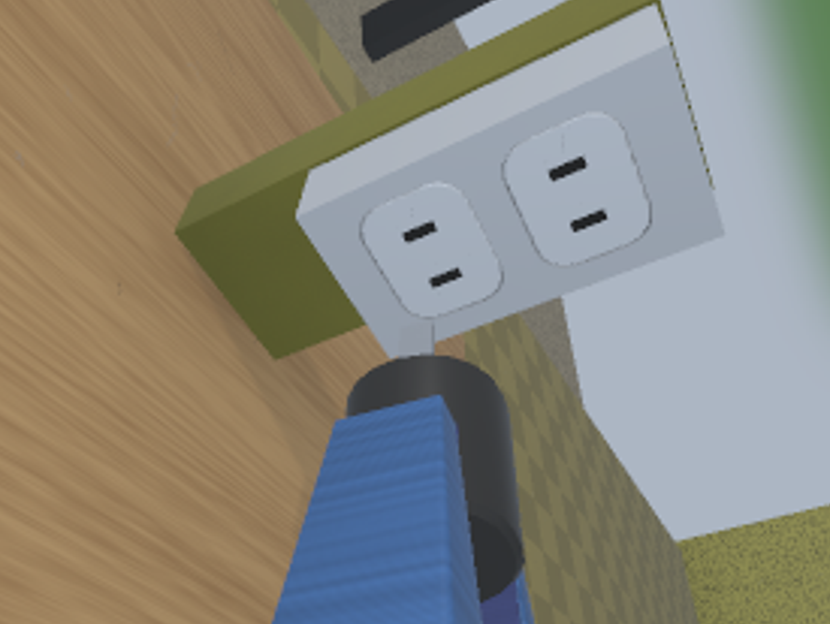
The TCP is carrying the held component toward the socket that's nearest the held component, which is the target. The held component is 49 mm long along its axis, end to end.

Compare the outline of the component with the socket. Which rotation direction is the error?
Clockwise

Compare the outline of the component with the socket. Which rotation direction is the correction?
Counterclockwise

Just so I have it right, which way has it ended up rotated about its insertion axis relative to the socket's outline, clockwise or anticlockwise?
Clockwise
